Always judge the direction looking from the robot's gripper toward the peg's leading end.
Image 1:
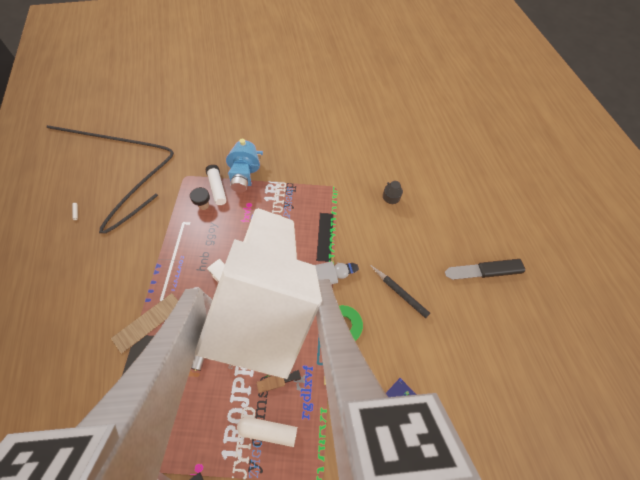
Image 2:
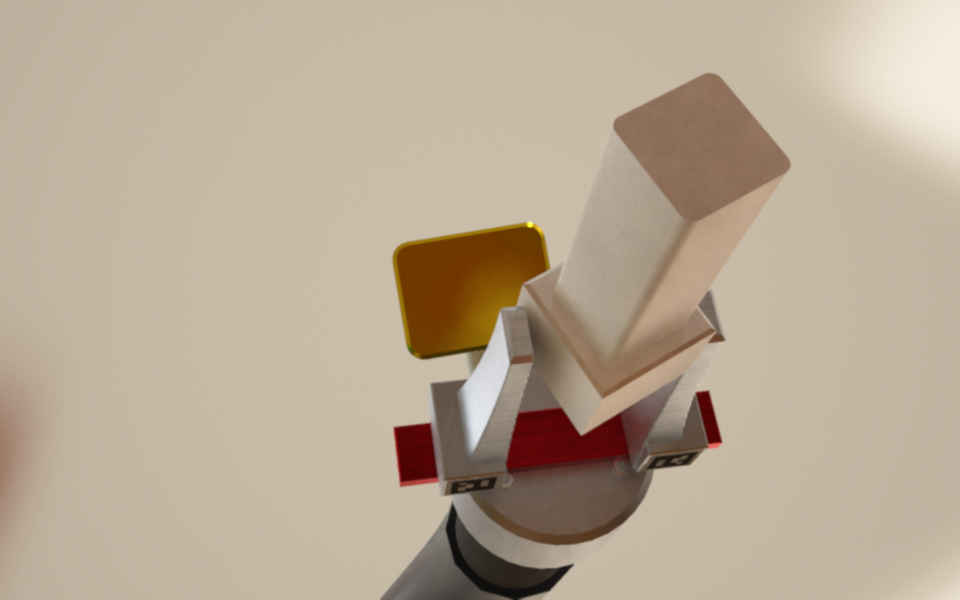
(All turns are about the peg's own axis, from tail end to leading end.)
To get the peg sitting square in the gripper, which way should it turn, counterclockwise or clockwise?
counterclockwise
